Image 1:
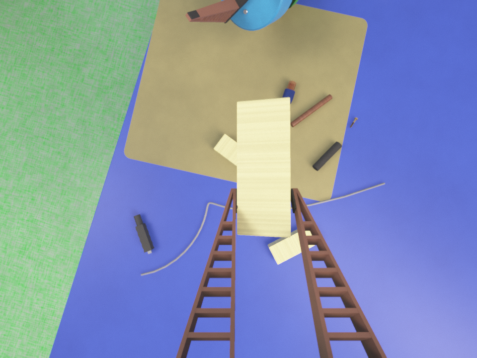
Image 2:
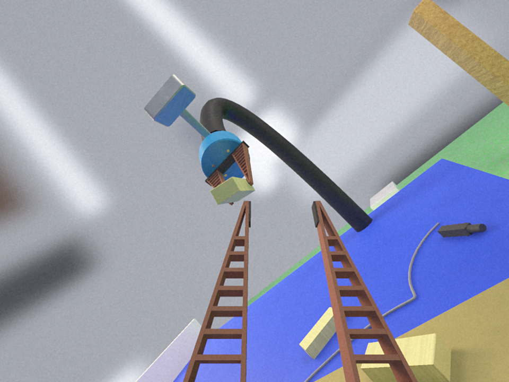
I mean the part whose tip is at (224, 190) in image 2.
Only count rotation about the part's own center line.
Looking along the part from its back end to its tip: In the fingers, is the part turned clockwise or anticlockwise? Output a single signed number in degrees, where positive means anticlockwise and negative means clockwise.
13

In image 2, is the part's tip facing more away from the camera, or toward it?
Toward

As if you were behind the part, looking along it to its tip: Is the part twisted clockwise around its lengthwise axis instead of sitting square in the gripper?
No

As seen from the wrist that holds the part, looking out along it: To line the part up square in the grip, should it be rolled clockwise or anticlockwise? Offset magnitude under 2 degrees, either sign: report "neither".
Clockwise

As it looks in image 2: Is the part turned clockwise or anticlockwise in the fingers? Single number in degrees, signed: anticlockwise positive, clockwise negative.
-13
